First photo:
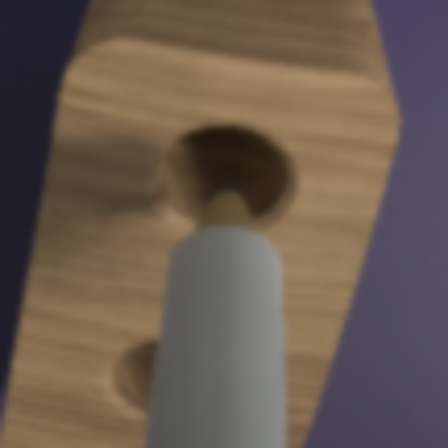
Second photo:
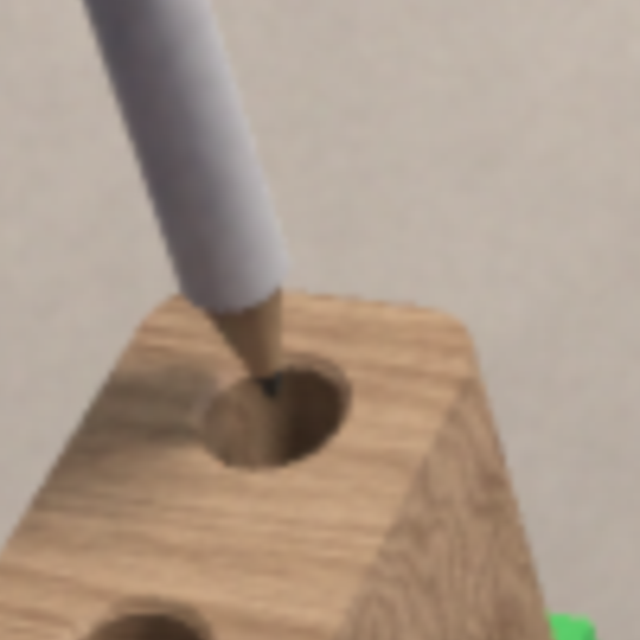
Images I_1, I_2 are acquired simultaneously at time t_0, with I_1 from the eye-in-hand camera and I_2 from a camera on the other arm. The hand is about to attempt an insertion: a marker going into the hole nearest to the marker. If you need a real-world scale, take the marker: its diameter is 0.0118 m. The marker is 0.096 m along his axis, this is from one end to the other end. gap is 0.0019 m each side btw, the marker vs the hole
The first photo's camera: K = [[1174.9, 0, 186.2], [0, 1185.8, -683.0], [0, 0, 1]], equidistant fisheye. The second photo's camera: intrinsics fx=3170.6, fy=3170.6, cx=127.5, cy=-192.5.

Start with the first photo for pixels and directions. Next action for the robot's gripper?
It's lined up and straight, so guide it straight in.
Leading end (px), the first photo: (228, 185)
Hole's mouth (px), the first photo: (221, 182)
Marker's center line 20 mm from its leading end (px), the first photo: (223, 281)
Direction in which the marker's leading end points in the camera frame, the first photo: [0.05, 0.17, 0.98]
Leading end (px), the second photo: (274, 396)
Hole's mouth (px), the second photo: (269, 410)
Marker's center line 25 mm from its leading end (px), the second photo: (216, 217)
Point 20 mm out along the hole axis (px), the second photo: (223, 268)
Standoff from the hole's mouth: 1.5 mm
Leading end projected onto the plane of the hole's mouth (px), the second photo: (277, 406)
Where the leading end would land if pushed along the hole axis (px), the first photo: (228, 179)
